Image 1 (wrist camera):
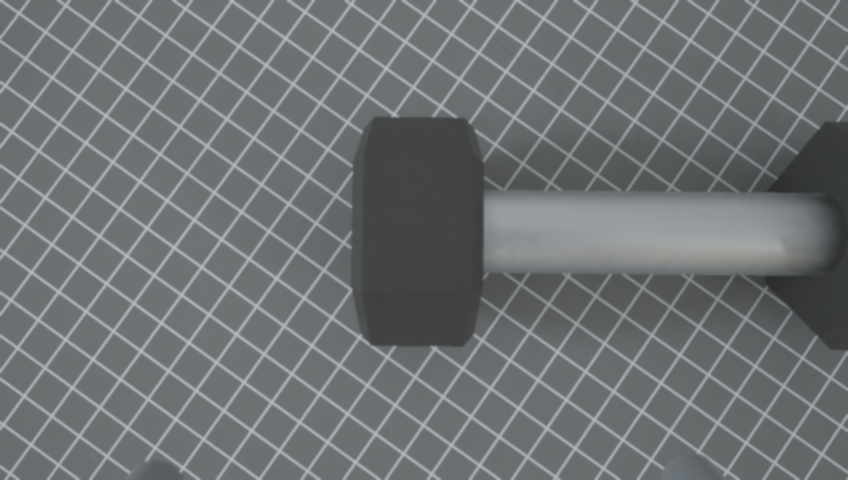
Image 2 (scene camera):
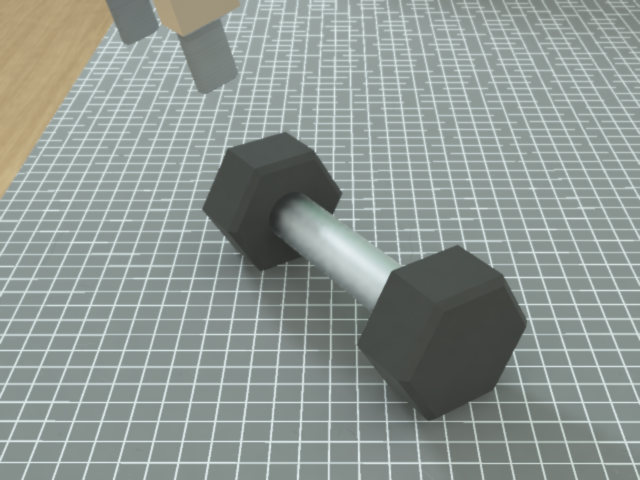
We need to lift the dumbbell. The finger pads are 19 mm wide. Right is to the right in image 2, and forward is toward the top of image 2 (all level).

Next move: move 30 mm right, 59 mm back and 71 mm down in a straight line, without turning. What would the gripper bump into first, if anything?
Nothing
